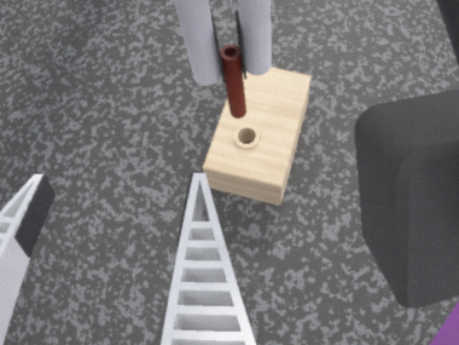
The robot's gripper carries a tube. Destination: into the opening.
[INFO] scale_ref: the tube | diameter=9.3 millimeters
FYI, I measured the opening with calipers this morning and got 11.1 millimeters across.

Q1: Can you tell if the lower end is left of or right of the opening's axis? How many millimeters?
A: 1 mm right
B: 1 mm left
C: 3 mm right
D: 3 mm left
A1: D
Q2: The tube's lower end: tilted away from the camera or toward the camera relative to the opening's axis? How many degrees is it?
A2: 0°
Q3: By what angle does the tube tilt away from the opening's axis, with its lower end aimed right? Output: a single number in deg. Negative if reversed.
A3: 0
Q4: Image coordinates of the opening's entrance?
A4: (246, 135)
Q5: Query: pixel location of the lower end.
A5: (238, 111)
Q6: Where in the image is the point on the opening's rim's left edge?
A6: (237, 137)
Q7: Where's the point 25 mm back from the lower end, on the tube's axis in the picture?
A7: (234, 86)
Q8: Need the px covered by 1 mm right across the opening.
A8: 1.6
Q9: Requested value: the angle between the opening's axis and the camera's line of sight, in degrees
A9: 27°
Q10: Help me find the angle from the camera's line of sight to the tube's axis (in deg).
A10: 30°
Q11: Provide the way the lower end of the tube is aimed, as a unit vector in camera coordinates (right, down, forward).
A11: [-0.01, 0.39, 0.92]
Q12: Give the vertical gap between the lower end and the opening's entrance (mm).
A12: 29 mm
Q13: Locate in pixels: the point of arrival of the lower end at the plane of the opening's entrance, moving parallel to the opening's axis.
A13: (241, 135)
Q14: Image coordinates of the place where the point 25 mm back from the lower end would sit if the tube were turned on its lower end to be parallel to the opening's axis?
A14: (234, 86)
